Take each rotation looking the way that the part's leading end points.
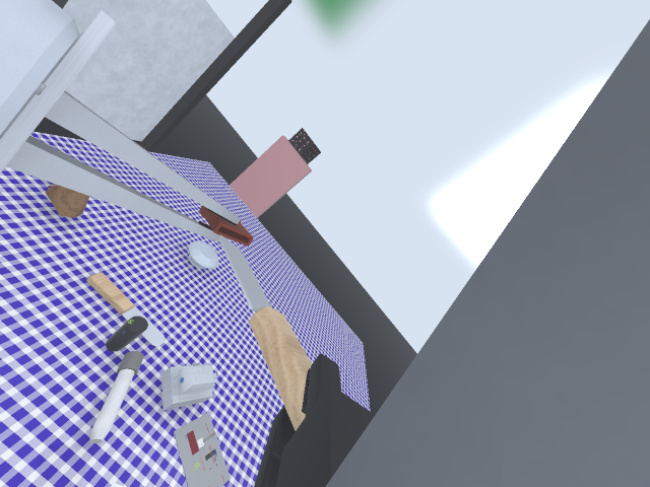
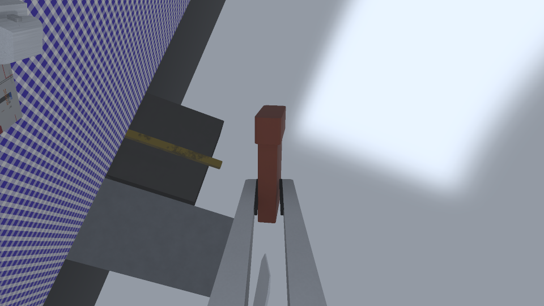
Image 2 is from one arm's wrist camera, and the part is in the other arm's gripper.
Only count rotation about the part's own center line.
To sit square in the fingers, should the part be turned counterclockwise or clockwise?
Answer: counterclockwise

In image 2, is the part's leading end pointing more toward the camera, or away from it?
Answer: toward

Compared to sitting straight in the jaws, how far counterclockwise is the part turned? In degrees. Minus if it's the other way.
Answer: -12
